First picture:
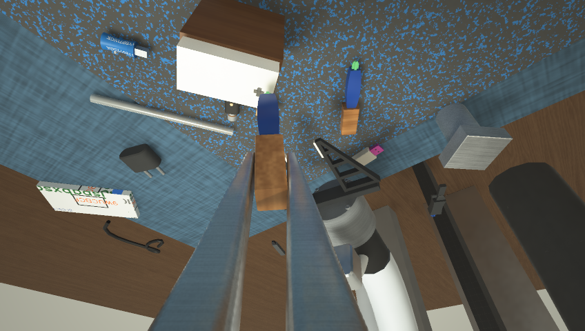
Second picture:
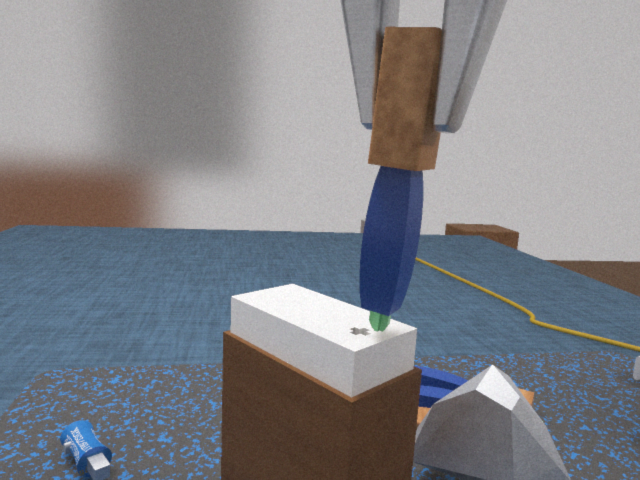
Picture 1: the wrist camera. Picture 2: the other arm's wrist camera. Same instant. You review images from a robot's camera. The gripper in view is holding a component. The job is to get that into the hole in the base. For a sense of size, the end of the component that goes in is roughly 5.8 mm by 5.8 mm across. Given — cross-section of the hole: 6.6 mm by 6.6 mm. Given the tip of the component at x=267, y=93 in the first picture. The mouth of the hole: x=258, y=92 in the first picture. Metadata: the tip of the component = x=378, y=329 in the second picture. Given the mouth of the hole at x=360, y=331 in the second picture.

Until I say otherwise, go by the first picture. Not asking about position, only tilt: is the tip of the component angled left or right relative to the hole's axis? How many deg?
Left, 5°
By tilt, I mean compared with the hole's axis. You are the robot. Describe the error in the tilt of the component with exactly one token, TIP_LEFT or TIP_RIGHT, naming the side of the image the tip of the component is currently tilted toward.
TIP_LEFT
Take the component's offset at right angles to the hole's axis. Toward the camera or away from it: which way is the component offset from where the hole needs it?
Toward
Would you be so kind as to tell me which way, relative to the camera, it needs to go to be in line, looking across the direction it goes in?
Away from the camera
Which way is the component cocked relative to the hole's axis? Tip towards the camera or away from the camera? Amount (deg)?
0°
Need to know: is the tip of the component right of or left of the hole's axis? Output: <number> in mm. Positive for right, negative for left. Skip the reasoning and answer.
5.4
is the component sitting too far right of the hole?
yes
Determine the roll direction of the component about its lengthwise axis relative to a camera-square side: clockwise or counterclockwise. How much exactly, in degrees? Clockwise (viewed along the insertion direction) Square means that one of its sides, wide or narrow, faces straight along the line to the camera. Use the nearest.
Unclear from this view: somewhere between 20° clockwise and 9° counterclockwise. A closer look or another angle would help.
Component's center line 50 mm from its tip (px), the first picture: x=269, y=151
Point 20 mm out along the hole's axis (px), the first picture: x=256, y=111
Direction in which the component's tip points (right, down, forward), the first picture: [-0.08, -0.74, 0.67]
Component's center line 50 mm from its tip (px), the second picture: x=403, y=153
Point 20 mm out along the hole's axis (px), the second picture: x=364, y=264
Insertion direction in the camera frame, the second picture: [-0.05, 0.98, 0.18]
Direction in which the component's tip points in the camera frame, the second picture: [-0.11, 0.96, 0.24]
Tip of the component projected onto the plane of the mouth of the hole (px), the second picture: x=377, y=335
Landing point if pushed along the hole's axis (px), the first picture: x=267, y=91
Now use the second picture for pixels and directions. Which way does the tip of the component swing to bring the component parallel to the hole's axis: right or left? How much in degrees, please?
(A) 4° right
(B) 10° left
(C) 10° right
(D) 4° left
A
